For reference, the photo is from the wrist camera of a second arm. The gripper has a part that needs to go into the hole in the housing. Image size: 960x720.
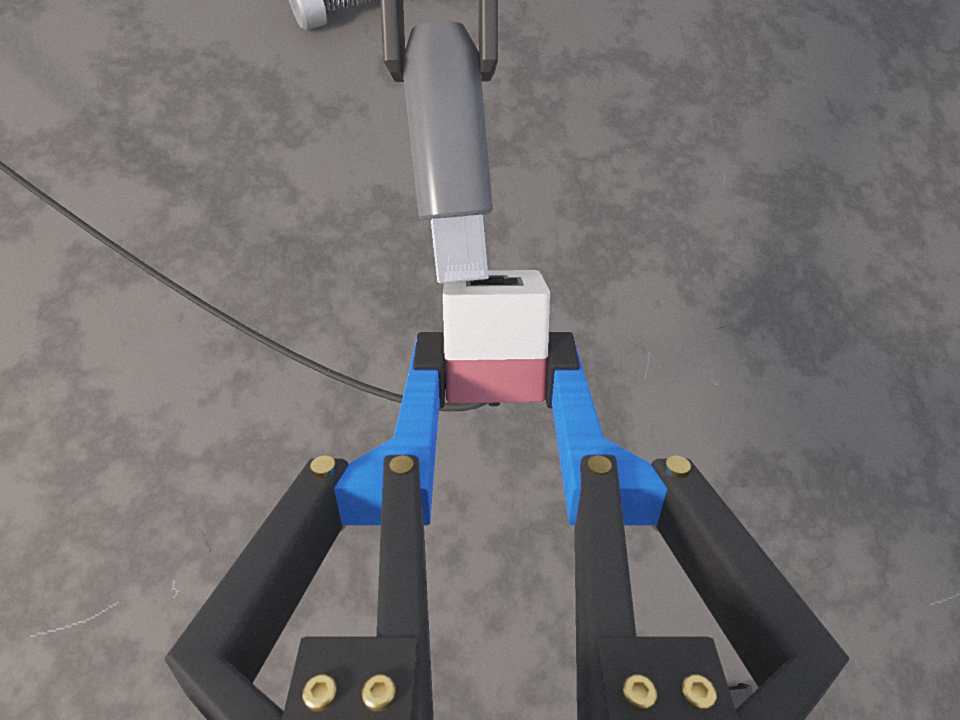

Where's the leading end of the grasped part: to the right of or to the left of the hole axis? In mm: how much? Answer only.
Left, 7.7 mm
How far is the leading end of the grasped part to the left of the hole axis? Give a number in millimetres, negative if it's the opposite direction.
+7.7
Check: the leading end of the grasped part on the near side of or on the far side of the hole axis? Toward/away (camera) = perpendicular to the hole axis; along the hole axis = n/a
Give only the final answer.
Near side
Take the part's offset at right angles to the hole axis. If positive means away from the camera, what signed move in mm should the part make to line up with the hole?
+6.0 mm
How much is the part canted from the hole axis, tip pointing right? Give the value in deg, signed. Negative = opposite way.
+5
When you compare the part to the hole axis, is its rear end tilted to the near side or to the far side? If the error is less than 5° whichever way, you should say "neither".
Far side
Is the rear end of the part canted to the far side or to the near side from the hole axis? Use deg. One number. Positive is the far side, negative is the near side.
+11
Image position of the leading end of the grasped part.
x=462, y=280
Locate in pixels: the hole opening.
x=494, y=281
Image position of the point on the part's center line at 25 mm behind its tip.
x=451, y=172
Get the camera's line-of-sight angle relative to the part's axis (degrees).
87°
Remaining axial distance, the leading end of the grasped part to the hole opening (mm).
1.8 mm
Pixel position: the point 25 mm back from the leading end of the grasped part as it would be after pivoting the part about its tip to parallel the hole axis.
x=460, y=171
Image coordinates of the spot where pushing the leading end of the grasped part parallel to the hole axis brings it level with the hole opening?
x=462, y=288
